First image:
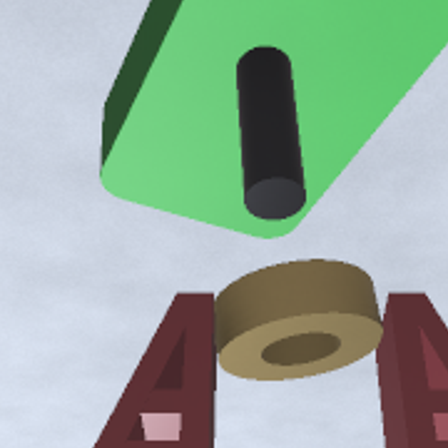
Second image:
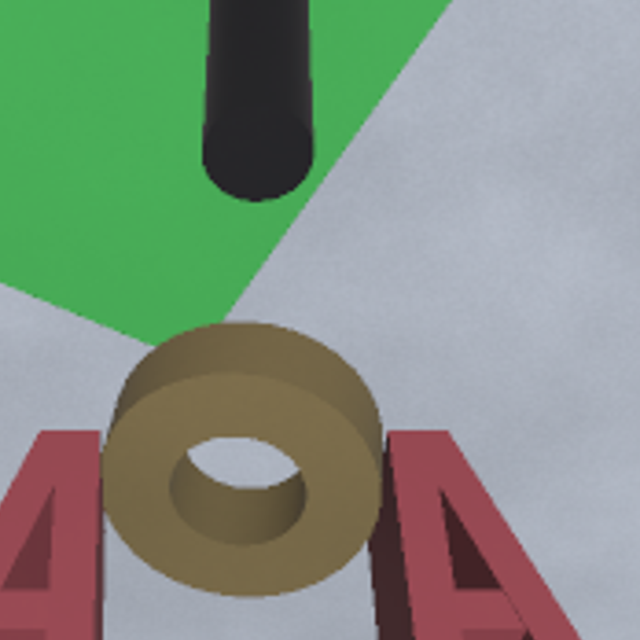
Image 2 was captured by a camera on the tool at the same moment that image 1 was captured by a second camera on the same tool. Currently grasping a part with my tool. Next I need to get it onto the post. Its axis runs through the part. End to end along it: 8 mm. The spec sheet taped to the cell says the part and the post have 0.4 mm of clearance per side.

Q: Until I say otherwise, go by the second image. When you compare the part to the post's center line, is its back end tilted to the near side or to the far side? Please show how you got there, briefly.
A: If it were straight, the part would be seen about 45° from end-on
It's seen about 36° from end-on
Its back end leans 45 - 36 = 9° to the near side, so its leading end points to the far side
Answer: near side
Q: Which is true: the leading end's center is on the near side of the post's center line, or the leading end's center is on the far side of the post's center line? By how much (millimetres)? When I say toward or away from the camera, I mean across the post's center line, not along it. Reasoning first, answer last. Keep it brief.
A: The second image: leading end at (246, 436), post at (257, 154)
The first image: leading end at (291, 298), post at (275, 199)
Let g be the gap along the axis, d the offset away from the second image's camera, and s the offset to the right in the second image
s ≈ -0.7 mm
In the second image it looks 23.3 mm out along the axis: 0.55 g + 0.83 d = 23.3
In the first image it looks 13.9 mm out along the axis: 0.75 g - 0.66 d - 0.03 s = 13.9
Solving: g = 27.3 mm, d = 10.0 mm
Answer: 10.0 mm to the far side
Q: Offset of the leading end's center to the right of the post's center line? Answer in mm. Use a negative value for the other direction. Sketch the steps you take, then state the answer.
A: Leading end at (246, 436), post at (257, 154)
Gap along the axis ≈ 27.2 mm
Pushed straight on, it lands at (249, 240)
Its miss has a component of 7.3 px left
Scale that way ≈ 10.44 px/mm
Offset = 7.3 / 10.44 = 0.7 mm
Answer: -0.7
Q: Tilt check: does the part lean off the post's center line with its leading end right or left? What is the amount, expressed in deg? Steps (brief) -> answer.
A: Leading end at (246, 436)
10 mm back along its center line: (235, 509)
If it were straight, that would be at (245, 523)
The difference has a component of 10.6 px left
At about 12.36 px/mm, that's 10.6 / 12.36 = 0.9 mm
Its back end leans asin(0.9 / 10) = 5° that way, so its leading end points right
Answer: 5° right
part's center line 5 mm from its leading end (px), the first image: (297, 330)
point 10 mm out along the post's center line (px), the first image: (279, 246)
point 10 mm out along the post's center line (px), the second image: (257, 219)
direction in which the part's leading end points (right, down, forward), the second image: [0.14, -0.66, 0.74]
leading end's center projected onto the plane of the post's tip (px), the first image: (278, 157)
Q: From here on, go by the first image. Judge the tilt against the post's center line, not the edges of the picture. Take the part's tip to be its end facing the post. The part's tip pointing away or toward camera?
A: toward
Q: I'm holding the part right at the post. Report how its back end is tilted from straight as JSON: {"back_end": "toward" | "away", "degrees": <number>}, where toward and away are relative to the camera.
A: {"back_end": "away", "degrees": 9}
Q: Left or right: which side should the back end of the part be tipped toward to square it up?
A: Left
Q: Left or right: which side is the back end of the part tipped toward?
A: Right
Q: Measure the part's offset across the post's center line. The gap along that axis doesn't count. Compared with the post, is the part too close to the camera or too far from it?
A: Too close
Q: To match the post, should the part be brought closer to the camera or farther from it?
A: Farther
